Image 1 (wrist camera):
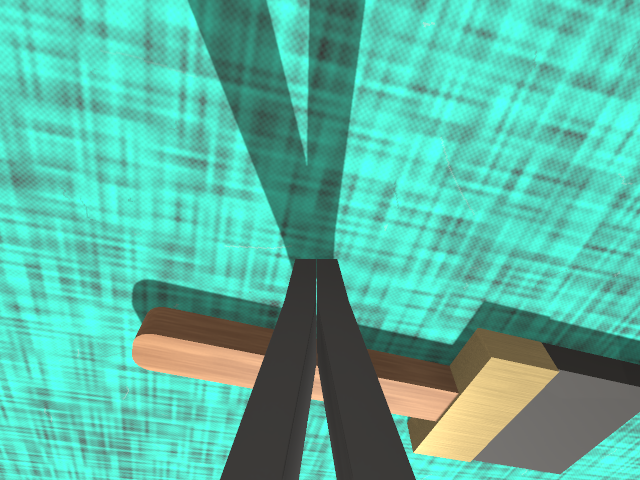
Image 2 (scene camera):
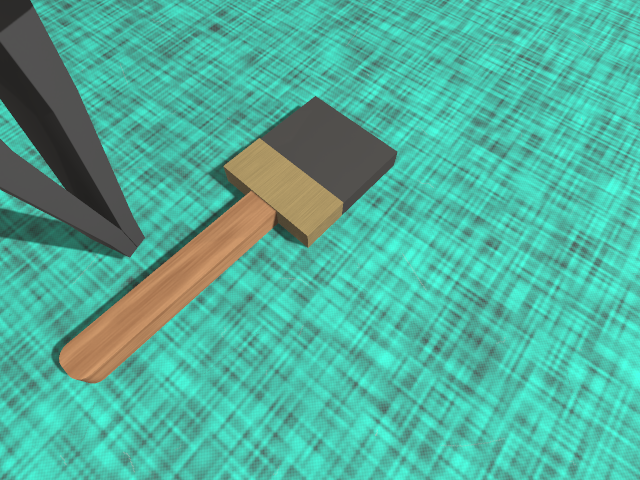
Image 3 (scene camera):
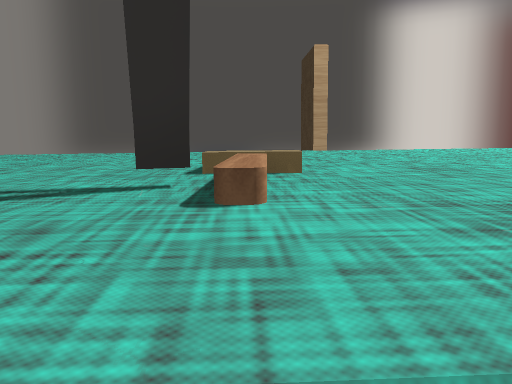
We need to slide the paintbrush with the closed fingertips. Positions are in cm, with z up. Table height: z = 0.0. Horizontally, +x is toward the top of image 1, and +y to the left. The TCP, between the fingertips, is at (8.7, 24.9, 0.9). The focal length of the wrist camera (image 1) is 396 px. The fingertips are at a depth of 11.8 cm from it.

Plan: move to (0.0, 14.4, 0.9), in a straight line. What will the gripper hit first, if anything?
The paintbrush

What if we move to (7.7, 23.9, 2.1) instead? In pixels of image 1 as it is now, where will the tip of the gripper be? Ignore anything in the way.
(351, 346)

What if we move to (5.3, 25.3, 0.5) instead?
(304, 356)

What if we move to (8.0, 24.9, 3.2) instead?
(317, 373)

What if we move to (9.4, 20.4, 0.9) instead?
(470, 270)

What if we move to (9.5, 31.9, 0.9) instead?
(70, 272)

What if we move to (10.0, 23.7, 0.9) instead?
(360, 254)
